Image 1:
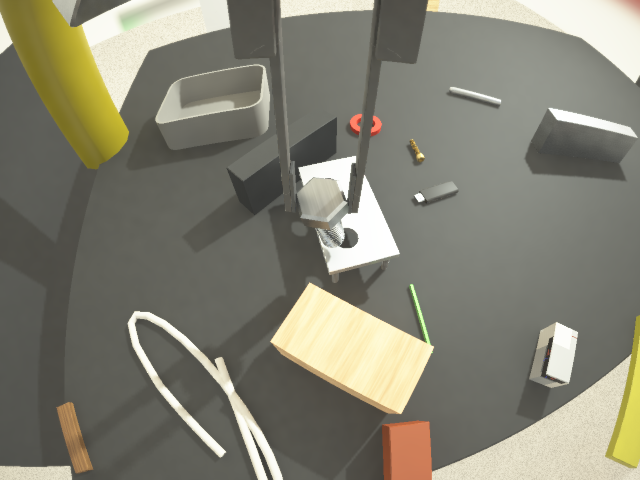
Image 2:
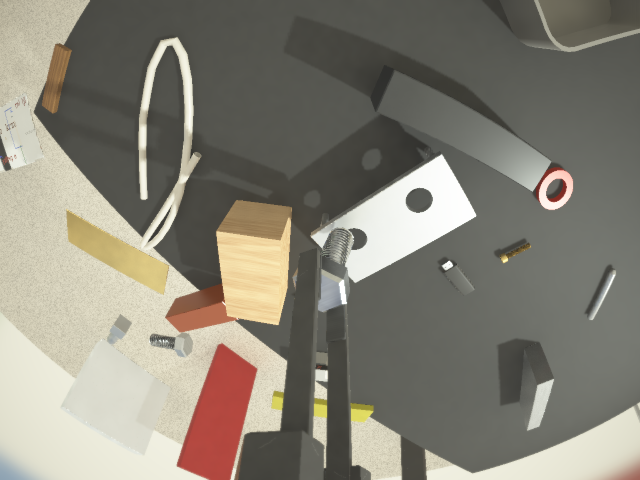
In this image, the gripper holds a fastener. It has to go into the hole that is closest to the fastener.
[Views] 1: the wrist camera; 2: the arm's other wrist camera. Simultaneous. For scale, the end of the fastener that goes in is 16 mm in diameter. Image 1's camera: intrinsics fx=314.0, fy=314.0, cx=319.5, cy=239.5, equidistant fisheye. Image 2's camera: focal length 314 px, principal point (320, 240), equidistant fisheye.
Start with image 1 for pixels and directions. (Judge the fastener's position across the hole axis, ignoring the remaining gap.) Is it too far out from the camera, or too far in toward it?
Too far in toward the camera, 5.1 mm.
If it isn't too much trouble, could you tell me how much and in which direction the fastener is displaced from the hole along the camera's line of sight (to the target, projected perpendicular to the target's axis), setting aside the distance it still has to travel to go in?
5.1 mm toward the camera
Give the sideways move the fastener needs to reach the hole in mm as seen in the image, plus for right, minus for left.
+9.0 mm
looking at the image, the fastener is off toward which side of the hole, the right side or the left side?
the left side
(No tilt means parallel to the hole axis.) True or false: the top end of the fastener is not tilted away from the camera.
True
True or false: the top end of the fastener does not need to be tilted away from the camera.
False
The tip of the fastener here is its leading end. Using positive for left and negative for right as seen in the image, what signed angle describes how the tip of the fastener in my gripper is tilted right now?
-7°
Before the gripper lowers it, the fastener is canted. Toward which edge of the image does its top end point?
Left
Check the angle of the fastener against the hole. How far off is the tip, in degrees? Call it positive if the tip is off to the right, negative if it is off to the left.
+7°
